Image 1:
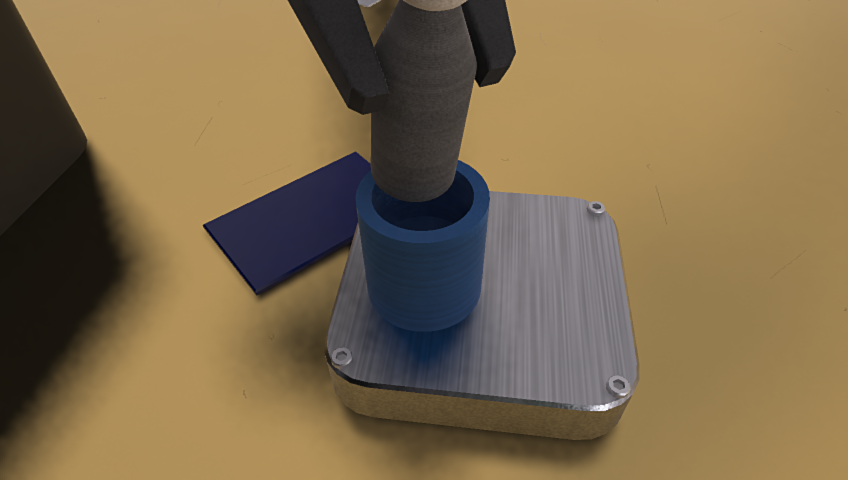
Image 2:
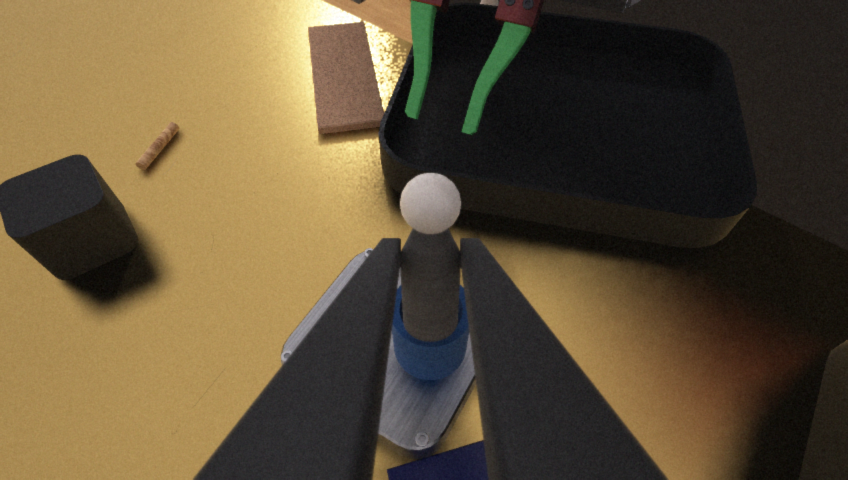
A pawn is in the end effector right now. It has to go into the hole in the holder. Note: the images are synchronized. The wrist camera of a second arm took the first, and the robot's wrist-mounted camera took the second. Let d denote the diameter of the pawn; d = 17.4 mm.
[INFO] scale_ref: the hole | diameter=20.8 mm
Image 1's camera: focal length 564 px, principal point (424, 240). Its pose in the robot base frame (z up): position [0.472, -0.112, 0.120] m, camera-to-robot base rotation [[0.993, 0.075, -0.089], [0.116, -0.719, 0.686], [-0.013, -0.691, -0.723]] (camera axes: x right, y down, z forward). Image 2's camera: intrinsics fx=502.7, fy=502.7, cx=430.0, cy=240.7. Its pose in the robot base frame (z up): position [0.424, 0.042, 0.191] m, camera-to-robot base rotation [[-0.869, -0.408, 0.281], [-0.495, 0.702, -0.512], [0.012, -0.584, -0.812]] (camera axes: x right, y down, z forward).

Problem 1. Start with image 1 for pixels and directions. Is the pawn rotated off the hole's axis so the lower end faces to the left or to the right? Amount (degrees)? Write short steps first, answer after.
Lower end at (413, 169)
30 mm back along its center line: (425, 50)
If it were straight, that would be at (408, 29)
The difference has a component of 16.6 px to the right
At about 6.09 px/mm, that's 16.6 / 6.09 = 2.7 mm
Its back end leans asin(2.7 / 30) = 5° that way, so its lower end points to the left
=> 5° left
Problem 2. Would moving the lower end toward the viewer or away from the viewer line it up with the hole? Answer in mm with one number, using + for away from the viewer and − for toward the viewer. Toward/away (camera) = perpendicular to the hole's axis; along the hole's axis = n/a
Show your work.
Image 1: lower end at (413, 169), hole at (422, 194)
Image 2: lower end at (430, 320), hole at (431, 308)
Let g be the gap along the axis, d the offset away from image 1's camera, and s the offset to the right in image 1
s ≈ -1.8 mm
In image 1 it looks 5.2 mm out along the axis: 0.75 g + 0.66 d + 0.01 s = 5.2
In image 2 it looks -3.8 mm out along the axis: 0.47 g - 0.83 d + 0.3 s = -3.8
Solving: g = 2.3 mm, d = 5.3 mm
=> -5.3
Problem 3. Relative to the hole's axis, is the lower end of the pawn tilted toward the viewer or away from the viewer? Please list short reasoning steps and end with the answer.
Lower end at (413, 169)
30 mm back along its center line: (425, 50)
If it were straight, that would be at (408, 29)
The difference has a component of 17.2 px toward the viewer
At about 2.9 px/mm, that's 17.2 / 2.9 = 5.9 mm
Its back end leans asin(5.9 / 30) = 11° that way, so its lower end points away from the viewer
=> away
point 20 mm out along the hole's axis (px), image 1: (421, 109)
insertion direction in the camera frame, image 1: [0.01, 0.69, 0.72]
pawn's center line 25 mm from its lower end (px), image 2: (430, 264)
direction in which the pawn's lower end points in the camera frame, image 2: [0.00, 0.75, 0.67]
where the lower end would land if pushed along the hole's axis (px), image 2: (430, 323)
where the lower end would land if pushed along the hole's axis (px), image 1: (413, 178)
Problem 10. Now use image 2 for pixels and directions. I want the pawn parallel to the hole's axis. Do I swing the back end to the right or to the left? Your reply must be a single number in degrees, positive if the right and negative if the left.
1
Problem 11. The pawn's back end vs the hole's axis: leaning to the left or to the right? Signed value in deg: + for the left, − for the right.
1
